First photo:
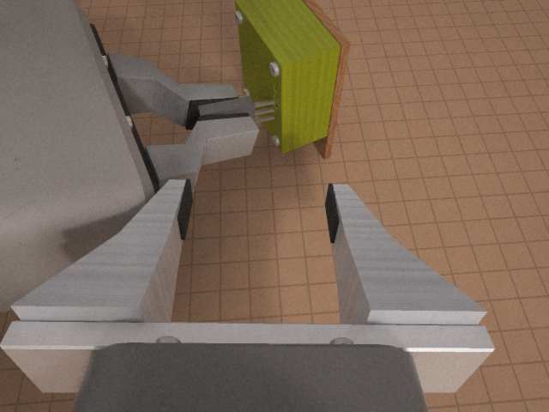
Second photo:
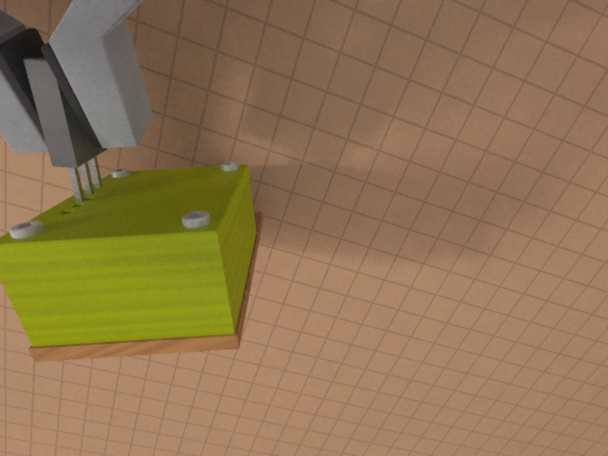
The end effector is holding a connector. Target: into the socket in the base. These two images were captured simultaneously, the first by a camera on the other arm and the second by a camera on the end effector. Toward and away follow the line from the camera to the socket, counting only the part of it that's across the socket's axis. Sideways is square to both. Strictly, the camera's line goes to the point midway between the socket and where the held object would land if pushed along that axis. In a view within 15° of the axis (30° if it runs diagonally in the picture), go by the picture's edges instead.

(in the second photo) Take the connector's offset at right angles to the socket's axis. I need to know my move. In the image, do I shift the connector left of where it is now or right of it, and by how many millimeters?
Left of it, 3.9 mm

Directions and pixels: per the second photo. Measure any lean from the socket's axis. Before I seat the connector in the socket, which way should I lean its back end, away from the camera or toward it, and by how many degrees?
Away from the camera, by 8 degrees.

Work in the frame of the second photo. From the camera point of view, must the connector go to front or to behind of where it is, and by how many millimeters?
To front, 6.2 mm

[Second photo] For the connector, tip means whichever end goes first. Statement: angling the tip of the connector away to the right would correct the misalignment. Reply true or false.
true

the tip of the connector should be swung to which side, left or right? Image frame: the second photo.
right
